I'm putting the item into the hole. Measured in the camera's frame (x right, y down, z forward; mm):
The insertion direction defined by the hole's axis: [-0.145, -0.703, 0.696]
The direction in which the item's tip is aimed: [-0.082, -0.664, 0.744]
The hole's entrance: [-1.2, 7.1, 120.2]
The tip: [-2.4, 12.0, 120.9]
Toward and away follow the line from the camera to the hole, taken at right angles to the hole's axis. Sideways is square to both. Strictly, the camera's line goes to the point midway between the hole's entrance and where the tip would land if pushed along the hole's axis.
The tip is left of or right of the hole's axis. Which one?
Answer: left
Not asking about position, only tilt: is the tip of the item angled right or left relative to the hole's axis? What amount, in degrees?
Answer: right, 3°
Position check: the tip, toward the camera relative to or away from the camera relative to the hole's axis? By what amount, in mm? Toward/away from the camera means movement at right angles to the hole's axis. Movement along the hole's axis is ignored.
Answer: away, 4 mm
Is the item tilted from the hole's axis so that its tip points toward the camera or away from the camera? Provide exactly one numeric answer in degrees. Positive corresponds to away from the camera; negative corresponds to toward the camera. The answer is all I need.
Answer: 4
